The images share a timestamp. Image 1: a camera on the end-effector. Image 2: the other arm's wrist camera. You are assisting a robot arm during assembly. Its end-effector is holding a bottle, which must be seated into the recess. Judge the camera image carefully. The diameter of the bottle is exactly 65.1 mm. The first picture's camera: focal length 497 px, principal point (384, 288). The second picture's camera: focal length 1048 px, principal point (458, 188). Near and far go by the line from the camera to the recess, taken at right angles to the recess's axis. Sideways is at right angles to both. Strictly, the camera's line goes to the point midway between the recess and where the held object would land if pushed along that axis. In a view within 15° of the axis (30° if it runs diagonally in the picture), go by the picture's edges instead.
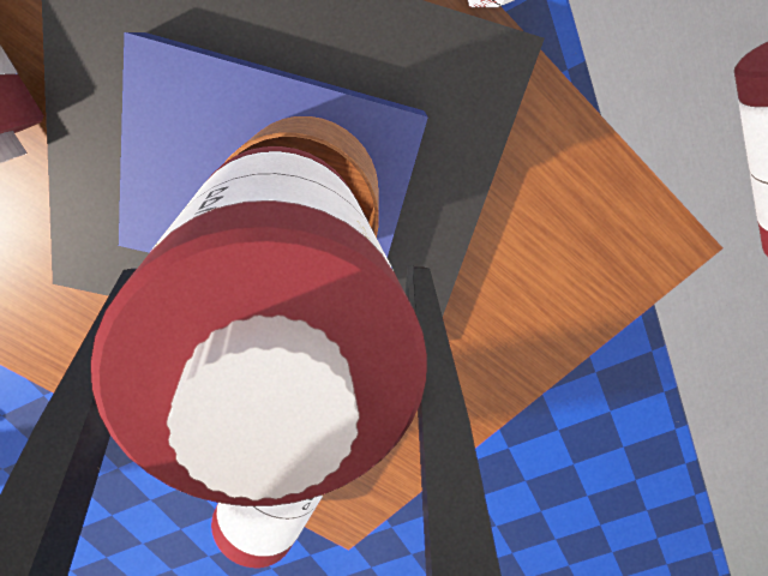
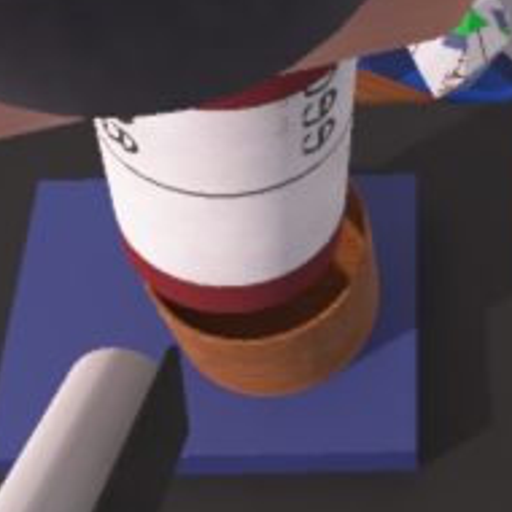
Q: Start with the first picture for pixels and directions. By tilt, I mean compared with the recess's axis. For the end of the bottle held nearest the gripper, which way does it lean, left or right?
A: right
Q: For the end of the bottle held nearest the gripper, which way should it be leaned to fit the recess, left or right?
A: left
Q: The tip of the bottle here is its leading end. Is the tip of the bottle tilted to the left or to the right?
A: The tip is tilted to the left.
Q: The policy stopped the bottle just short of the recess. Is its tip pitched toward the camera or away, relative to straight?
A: Its tip is pitched away from the camera.
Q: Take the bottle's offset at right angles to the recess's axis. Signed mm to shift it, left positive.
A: -3.8 mm
